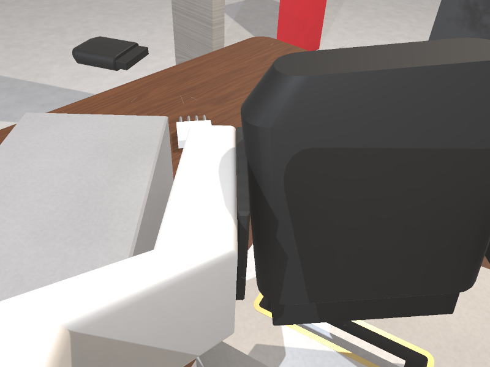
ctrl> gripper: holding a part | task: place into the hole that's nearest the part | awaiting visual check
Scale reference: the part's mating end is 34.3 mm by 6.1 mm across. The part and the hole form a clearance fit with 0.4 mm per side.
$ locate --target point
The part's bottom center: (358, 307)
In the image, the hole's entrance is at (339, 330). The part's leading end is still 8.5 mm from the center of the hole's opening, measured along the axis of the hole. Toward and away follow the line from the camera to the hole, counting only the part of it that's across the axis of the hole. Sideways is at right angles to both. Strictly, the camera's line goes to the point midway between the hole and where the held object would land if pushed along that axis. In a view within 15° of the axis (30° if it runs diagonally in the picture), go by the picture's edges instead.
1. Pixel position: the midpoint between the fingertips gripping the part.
(361, 172)

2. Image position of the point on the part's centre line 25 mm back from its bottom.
(370, 209)

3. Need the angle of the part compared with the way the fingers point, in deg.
94°

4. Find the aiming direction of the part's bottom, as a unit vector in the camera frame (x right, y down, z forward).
[0.08, 0.82, 0.57]

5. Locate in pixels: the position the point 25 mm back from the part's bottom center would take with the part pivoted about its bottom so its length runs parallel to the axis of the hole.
(392, 216)

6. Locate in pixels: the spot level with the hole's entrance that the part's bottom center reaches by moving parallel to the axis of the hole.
(350, 330)

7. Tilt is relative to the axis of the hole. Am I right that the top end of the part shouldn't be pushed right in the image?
No

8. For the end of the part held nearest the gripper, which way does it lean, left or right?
left

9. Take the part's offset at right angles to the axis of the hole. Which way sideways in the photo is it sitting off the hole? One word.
right

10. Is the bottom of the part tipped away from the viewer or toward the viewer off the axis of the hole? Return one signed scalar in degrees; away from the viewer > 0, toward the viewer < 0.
-1

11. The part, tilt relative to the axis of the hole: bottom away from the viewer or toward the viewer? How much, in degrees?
toward, 1°

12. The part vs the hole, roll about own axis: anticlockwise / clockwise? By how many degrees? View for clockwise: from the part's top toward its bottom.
anticlockwise, 30°

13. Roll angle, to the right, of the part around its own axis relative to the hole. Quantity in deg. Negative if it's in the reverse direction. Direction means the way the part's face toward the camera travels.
+30

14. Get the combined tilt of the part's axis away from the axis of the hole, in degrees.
8°
